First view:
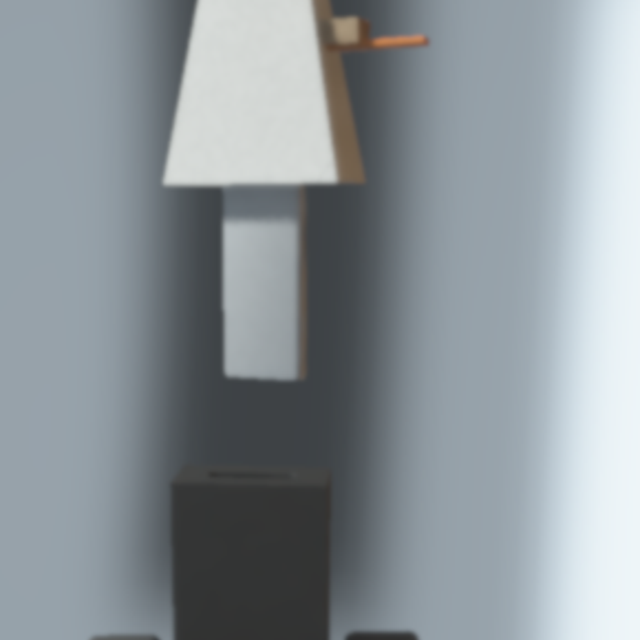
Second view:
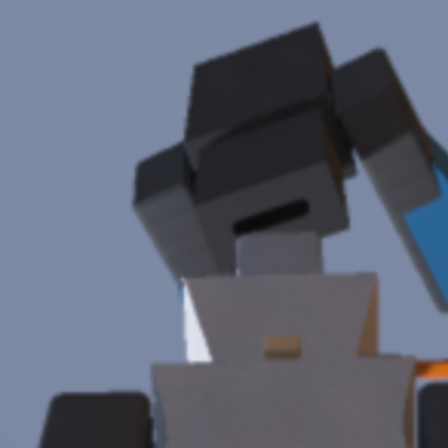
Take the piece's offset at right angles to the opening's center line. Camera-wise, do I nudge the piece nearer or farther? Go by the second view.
farther
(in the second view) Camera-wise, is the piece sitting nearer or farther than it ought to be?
nearer
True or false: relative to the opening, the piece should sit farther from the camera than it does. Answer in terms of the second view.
True
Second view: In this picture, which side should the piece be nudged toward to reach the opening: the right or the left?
It should be nudged toward the left.
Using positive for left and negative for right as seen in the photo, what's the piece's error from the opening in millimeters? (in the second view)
-0.8 mm
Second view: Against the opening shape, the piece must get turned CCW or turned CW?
CCW
